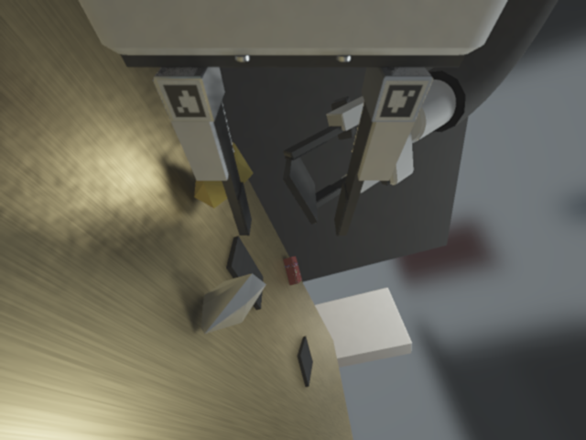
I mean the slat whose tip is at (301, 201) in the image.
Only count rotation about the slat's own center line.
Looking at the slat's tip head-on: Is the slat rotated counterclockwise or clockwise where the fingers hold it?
counterclockwise
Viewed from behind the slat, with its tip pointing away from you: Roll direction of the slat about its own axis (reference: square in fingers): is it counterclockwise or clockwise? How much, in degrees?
clockwise, 11 deg
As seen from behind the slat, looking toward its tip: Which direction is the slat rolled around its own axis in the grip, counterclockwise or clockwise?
clockwise
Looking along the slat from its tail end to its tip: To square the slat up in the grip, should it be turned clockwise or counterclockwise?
counterclockwise
